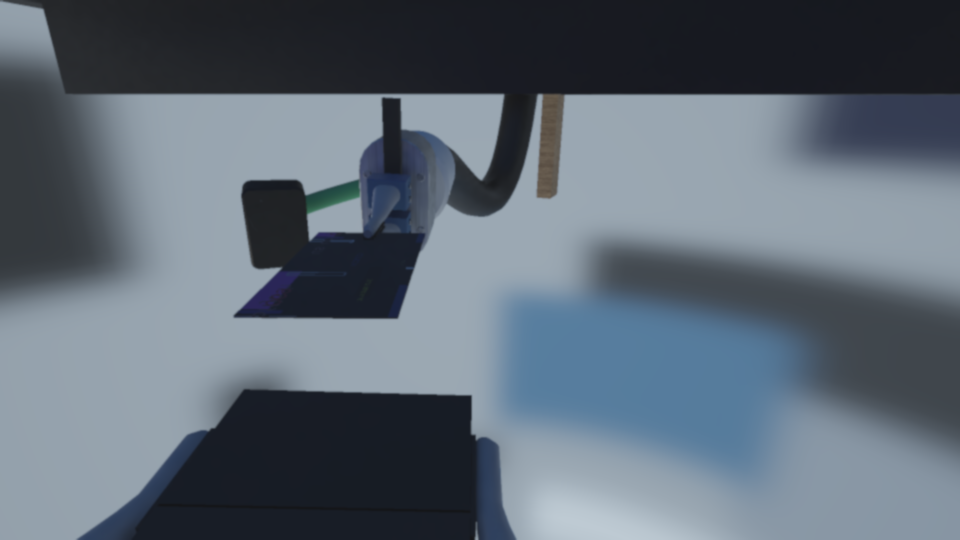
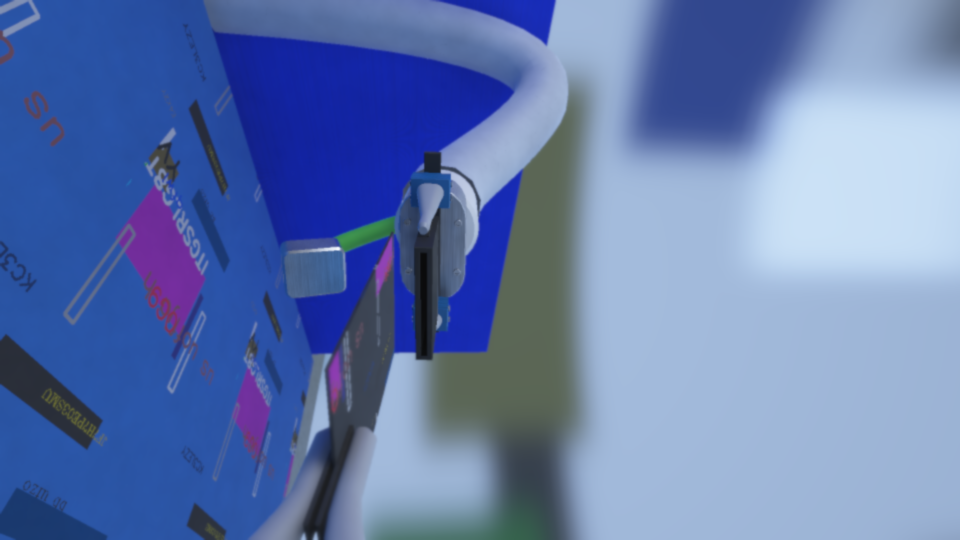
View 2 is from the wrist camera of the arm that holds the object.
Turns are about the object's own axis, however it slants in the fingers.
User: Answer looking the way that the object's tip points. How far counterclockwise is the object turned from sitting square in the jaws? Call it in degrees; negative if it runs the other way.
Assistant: -3
